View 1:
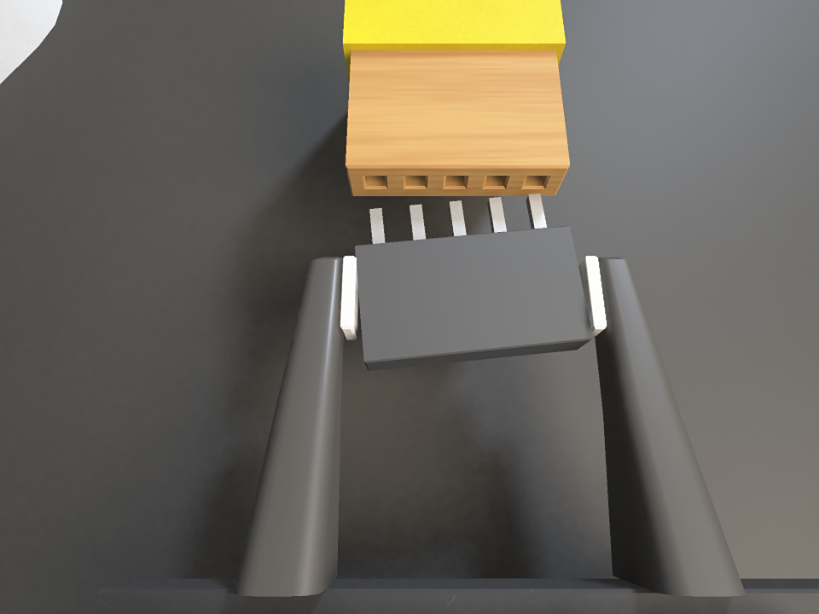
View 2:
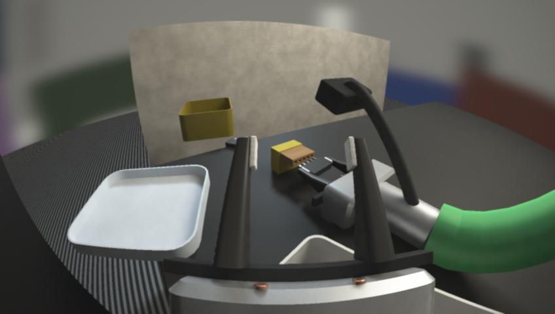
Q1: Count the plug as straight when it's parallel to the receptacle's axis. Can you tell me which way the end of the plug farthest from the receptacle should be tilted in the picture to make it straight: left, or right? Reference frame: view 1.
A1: Left
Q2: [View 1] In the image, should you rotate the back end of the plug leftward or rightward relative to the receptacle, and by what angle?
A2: Leftward, 6°
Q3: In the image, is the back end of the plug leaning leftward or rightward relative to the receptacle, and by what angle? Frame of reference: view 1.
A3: Rightward, 6°
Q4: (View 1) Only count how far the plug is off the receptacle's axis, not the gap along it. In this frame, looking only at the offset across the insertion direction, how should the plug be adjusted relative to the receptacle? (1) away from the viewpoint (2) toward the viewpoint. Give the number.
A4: 2
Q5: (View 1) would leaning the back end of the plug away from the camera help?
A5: no
